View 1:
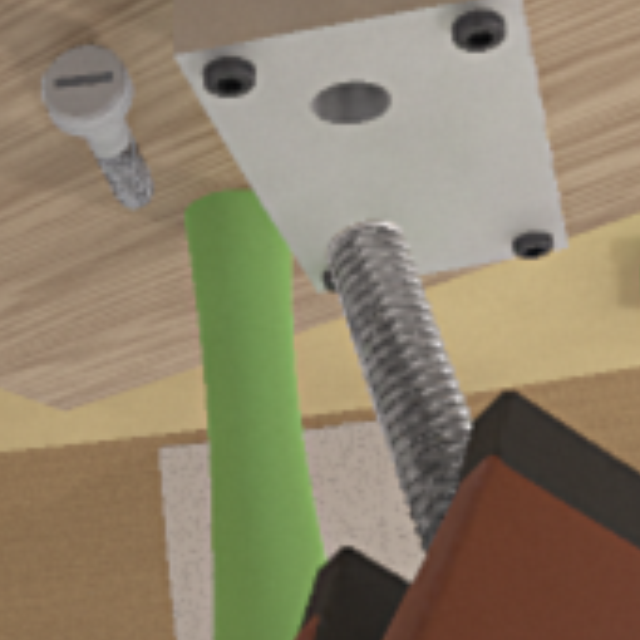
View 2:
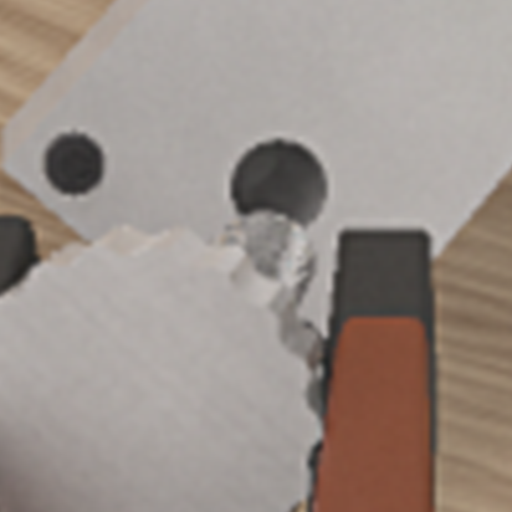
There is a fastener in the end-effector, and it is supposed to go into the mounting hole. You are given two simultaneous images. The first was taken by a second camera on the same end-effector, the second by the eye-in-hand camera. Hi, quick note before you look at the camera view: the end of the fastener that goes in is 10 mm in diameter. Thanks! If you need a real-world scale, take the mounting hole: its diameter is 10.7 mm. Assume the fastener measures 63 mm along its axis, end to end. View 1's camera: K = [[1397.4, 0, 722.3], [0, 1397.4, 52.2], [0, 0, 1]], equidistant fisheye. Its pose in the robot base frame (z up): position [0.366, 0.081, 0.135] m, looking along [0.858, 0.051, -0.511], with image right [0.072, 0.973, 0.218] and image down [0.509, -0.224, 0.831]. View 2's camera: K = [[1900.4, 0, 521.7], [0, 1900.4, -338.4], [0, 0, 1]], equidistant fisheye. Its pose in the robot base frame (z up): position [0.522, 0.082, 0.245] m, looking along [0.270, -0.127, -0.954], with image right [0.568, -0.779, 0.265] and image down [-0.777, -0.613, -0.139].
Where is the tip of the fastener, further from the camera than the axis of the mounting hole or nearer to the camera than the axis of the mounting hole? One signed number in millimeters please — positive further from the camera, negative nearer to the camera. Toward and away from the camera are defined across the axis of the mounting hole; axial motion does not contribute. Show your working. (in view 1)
Tip at [365, 245], mounting hole at [351, 103]
Gap along the axis ≈ 23.3 mm
Pushed straight in, it lands at [348, 78]
Its miss has a component of 25.6 px nearer to the camera
Scale that way ≈ 4.14 px/mm
Offset = 25.6 / 4.14 = 6.2 mm
So: -6.2

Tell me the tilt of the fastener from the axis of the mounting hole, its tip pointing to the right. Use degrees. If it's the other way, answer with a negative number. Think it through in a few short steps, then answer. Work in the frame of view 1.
Tip at [365, 245]
30 mm back along its center line: [439, 459]
If it were straight, that would be at [396, 490]
The difference has a component of 45.7 px to the right
At about 9.26 px/mm, that's 45.7 / 9.26 = 4.9 mm
Its back end leans asin(4.9 / 30) = 9° that way, so its tip points to the left
So: -9

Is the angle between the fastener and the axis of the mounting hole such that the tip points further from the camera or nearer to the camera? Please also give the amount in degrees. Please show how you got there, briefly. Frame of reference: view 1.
If it were straight, the fastener would be seen about 64° from end-on
It's seen about 53° from end-on
Its back end leans 64 - 53 = 11° nearer to the camera, so its tip points further from the camera
So: Further, 11°

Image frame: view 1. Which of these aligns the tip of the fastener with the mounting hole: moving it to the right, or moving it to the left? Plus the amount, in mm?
Right, 0.1 mm
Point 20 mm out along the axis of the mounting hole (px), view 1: [365, 242]
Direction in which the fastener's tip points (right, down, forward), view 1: [-0.40, -0.67, 0.62]
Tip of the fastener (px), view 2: [265, 260]
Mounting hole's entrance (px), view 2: [279, 187]
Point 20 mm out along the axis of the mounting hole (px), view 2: [307, 214]
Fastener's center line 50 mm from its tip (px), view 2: [171, 379]
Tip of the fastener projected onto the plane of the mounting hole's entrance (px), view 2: [236, 224]

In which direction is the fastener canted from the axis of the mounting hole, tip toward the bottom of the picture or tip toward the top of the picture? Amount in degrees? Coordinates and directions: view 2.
0°

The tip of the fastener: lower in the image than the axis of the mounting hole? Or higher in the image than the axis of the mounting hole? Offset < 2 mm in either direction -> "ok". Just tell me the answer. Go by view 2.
Lower

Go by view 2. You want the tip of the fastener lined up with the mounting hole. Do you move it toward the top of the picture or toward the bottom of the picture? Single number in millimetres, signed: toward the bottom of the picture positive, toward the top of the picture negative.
-4.0

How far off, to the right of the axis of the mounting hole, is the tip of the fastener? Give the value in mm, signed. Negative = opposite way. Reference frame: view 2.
-4.7

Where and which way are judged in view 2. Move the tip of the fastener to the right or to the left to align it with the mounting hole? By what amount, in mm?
Right, 4.7 mm
